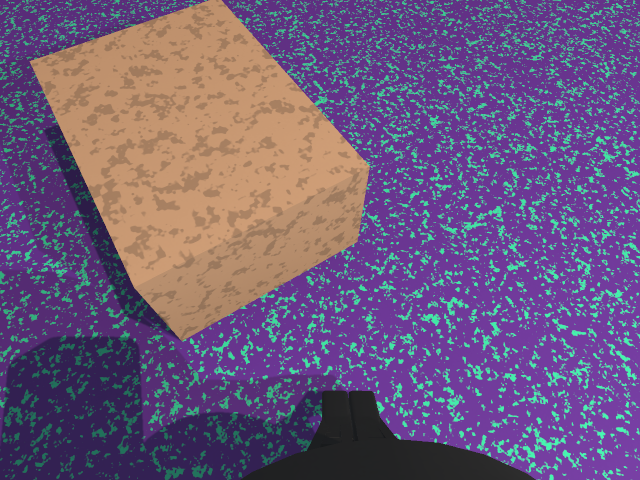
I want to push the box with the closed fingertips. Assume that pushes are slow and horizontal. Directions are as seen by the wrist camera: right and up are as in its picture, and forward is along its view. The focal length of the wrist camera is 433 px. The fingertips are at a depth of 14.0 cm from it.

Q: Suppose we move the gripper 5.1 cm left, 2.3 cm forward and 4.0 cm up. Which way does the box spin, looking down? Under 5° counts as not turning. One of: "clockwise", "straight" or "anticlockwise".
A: clockwise
